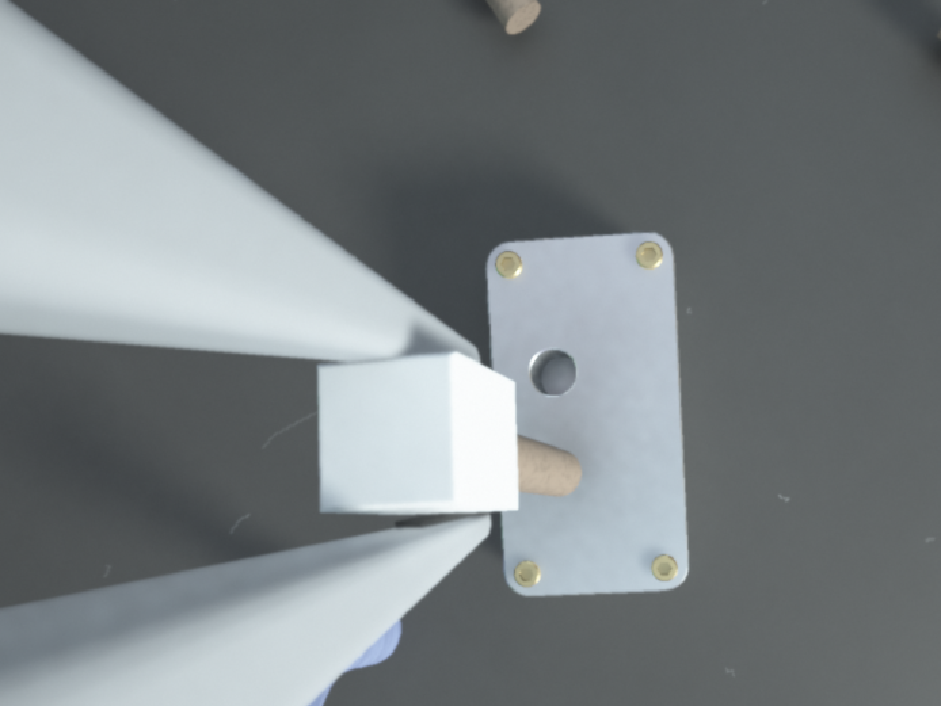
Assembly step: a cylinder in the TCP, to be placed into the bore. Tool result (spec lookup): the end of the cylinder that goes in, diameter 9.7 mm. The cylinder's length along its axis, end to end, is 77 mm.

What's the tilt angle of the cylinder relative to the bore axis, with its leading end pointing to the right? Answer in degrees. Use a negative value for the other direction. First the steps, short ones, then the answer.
Leading end at (558, 472)
50 mm back along its center line: (468, 452)
If it were straight, that would be at (524, 489)
The difference has a component of 56.8 px to the left
At about 6.74 px/mm, that's 56.8 / 6.74 = 8.4 mm
Its back end leans asin(8.4 / 50) = 10° that way, so its leading end points to the right
Answer: 10
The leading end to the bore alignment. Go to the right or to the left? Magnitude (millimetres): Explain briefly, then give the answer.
Leading end at (558, 472), bore at (553, 372)
Gap along the axis ≈ 20.2 mm
Pushed straight in, it lands at (567, 468)
Its miss has a component of 13.8 px to the right
Scale that way ≈ 4.39 px/mm
Offset = 13.8 / 4.39 = 3.1 mm
Answer: 3.1 mm left
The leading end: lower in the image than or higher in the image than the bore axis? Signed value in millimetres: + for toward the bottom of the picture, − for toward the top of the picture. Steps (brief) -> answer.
Leading end at (558, 472), bore at (553, 372)
Gap along the axis ≈ 20.2 mm
Pushed straight in, it lands at (567, 468)
Its miss has a component of 96.2 px toward the bottom of the picture
Scale that way ≈ 4.41 px/mm
Offset = 96.2 / 4.41 = 21.8 mm
Answer: 21.8
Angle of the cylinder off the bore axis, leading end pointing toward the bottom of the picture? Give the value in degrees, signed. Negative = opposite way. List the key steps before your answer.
Leading end at (558, 472)
50 mm back along its center line: (468, 452)
If it were straight, that would be at (524, 489)
The difference has a component of 36.7 px toward the top of the picture
At about 6.79 px/mm, that's 36.7 / 6.79 = 5.4 mm
Its back end leans asin(5.4 / 50) = 6° that way, so its leading end points toward the bottom of the picture
Answer: 6
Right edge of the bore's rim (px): (576, 372)
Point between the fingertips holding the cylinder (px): (475, 441)
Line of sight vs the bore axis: 7 degrees
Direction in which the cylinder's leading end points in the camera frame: [0.23, 0.05, 0.97]
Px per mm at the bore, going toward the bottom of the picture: 4.4
